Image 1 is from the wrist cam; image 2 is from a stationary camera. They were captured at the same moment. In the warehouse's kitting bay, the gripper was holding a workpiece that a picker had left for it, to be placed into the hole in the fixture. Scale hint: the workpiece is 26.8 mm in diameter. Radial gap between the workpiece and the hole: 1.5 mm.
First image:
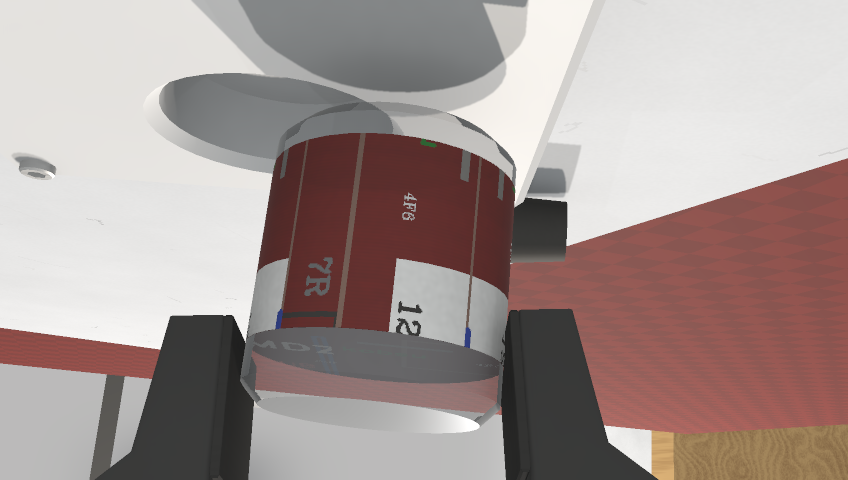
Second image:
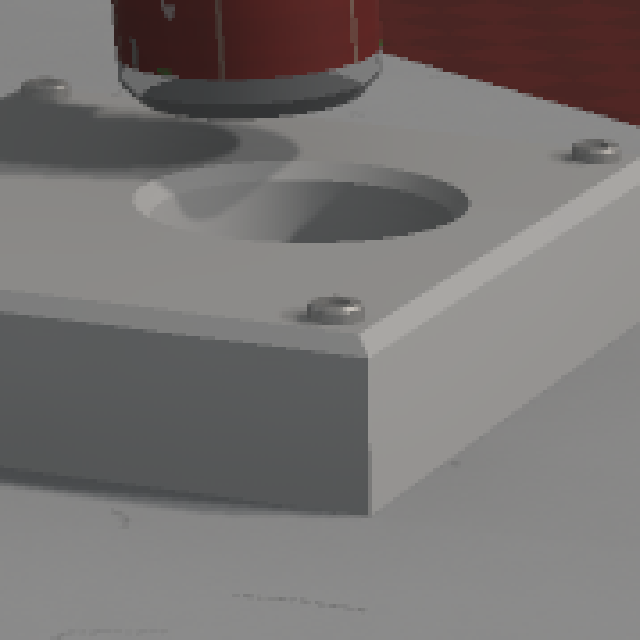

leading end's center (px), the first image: (398, 149)
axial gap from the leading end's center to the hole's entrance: 6.2 mm
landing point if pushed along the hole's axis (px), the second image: (253, 152)
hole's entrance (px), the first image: (276, 131)
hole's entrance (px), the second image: (302, 200)
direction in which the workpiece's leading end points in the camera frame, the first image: [0.09, -0.94, 0.32]
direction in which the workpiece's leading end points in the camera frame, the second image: [0.01, 0.92, 0.38]
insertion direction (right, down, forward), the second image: [-0.05, 0.93, 0.37]
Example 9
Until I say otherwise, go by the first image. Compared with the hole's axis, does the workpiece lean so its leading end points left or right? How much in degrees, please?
right, 2°
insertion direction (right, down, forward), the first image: [0.07, -0.96, 0.28]
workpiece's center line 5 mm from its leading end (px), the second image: (248, 45)
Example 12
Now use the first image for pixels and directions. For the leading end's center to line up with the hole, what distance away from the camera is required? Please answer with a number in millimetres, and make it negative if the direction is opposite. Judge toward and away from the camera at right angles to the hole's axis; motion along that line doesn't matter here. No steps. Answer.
14.4
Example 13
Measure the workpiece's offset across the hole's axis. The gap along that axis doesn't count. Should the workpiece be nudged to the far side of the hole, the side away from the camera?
Yes
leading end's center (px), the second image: (252, 93)
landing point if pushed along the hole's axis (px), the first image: (403, 99)
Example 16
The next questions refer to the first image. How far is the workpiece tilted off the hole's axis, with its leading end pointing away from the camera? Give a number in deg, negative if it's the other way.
3
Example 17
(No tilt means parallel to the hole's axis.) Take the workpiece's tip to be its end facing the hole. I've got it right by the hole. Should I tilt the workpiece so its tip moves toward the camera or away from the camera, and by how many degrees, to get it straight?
Tip toward the camera, 3°
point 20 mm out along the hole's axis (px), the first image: (257, 283)
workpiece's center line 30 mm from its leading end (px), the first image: (368, 416)
